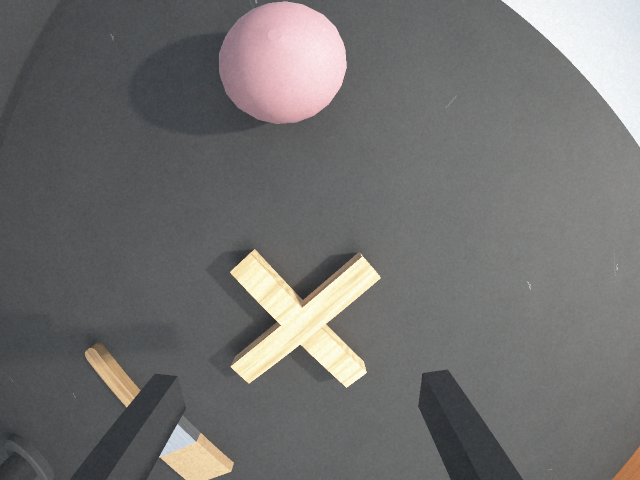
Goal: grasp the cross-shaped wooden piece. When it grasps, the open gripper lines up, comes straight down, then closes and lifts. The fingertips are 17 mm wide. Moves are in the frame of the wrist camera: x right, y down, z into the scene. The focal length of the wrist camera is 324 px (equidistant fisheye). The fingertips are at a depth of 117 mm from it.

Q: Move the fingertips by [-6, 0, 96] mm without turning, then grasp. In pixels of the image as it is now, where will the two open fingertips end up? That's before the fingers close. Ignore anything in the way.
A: [228, 330] and [369, 327]

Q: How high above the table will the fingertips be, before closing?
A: 10 mm

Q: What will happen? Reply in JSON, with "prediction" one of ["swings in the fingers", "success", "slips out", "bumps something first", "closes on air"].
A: {"prediction": "success"}
